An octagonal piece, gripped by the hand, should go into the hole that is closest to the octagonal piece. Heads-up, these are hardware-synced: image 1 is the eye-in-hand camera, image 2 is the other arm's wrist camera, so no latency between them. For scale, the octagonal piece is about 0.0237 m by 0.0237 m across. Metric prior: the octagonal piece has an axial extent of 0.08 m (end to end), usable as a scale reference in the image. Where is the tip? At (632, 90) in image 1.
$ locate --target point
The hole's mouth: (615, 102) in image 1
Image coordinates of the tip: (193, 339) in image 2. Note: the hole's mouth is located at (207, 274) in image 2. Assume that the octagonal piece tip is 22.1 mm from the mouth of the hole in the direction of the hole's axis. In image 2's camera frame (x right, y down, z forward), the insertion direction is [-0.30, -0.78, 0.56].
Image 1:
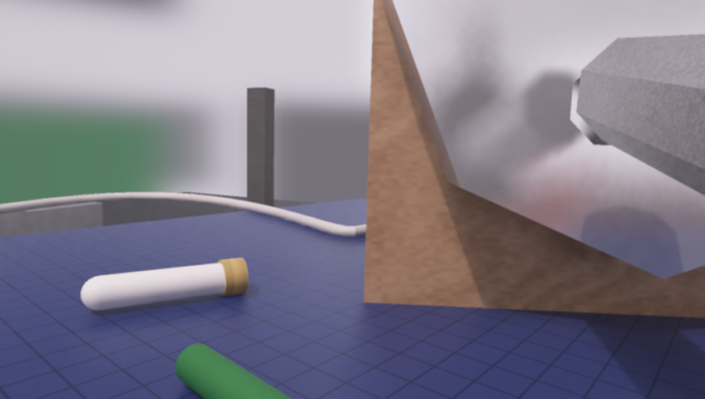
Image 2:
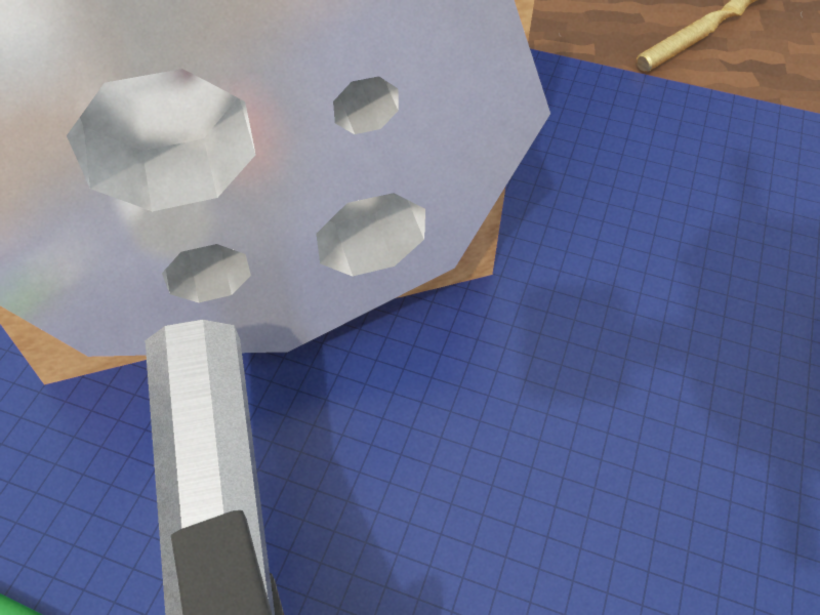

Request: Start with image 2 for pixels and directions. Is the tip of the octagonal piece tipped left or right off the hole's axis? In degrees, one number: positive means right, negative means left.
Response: 4.4
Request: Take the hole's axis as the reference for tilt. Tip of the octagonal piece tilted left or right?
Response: Right
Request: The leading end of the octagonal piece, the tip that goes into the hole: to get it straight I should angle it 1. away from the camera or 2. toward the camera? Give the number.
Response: 1
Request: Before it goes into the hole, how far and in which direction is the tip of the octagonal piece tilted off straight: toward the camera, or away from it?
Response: 12.2° toward the camera
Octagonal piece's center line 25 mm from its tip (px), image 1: (687, 102)
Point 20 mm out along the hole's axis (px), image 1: (657, 94)
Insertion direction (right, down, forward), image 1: [0.06, -0.11, 0.99]
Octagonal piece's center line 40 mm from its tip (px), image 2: (208, 482)
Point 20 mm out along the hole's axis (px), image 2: (218, 328)
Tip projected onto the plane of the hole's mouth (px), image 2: (182, 279)
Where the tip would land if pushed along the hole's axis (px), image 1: (589, 100)
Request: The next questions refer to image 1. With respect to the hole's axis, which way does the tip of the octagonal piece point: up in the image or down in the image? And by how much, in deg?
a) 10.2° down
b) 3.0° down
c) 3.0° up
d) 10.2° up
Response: d
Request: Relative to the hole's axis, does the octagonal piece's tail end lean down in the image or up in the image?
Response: Down
